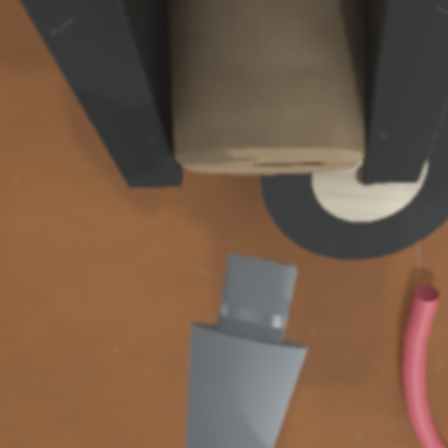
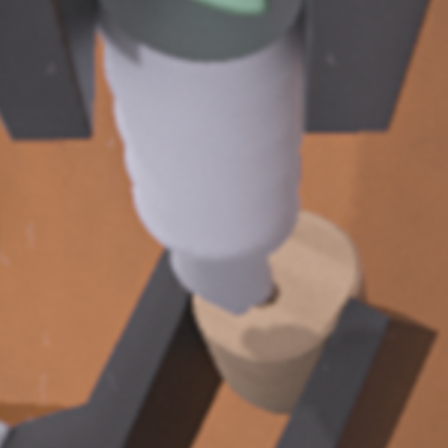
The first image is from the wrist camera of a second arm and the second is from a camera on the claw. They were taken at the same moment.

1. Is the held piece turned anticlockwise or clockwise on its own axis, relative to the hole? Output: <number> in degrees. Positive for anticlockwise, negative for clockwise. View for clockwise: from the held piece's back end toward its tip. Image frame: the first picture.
5
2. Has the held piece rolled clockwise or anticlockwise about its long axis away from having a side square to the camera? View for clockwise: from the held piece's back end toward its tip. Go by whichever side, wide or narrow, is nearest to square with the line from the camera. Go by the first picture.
Anticlockwise
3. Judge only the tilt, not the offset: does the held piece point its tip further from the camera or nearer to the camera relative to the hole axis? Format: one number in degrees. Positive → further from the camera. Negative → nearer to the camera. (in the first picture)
0
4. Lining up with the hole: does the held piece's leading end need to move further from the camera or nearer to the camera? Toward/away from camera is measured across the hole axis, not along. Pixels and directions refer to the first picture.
Further
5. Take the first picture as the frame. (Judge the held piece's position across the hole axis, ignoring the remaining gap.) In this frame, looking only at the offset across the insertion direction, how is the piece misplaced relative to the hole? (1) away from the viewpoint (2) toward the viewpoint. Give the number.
2
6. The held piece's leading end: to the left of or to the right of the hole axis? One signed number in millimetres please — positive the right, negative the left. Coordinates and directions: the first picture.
-2.7
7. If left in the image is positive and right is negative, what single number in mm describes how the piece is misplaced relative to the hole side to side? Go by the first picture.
+2.7 mm
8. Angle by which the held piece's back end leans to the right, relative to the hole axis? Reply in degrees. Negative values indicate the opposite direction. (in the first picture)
-12
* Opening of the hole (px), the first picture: [290, 164]
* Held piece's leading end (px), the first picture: [263, 259]
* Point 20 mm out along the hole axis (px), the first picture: [291, 365]
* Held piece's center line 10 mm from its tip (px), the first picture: [244, 362]
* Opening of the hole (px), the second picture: [251, 287]
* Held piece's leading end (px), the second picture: [224, 296]
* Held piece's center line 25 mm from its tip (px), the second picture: [215, 187]
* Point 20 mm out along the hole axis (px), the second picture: [218, 188]
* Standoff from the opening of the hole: 8.9 mm
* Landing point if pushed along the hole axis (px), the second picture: [239, 334]
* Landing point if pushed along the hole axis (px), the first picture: [261, 158]
